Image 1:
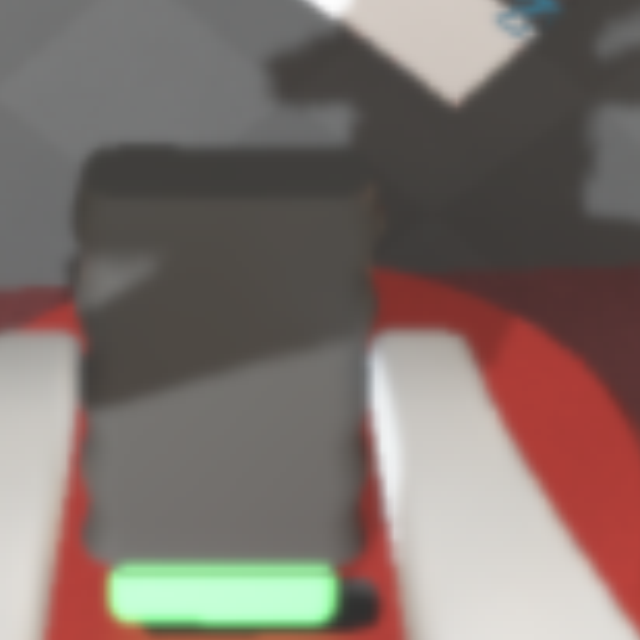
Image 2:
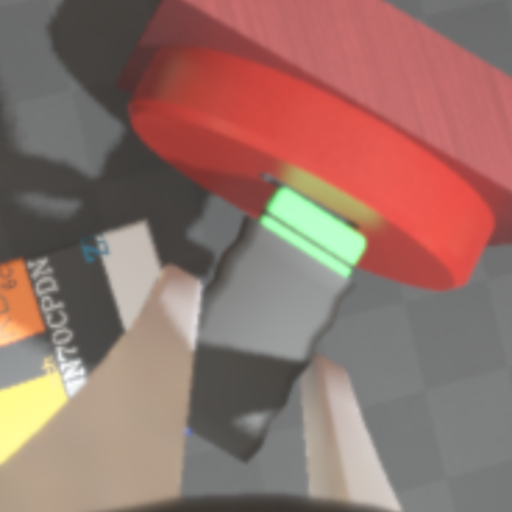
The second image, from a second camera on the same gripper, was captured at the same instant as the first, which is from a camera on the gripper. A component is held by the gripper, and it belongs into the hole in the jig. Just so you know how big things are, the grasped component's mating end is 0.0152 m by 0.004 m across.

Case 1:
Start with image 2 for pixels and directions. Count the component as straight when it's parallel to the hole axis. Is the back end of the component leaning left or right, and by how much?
Left, 3.4°
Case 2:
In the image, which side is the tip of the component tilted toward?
Right
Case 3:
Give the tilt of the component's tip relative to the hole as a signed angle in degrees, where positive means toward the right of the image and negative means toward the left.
+3.4°
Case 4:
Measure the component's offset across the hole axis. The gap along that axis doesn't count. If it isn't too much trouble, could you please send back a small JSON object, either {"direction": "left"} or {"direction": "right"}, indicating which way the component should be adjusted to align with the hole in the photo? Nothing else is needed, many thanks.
{"direction": "left"}
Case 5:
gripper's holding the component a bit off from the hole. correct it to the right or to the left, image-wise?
to the left
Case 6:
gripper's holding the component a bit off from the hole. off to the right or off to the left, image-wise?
to the right
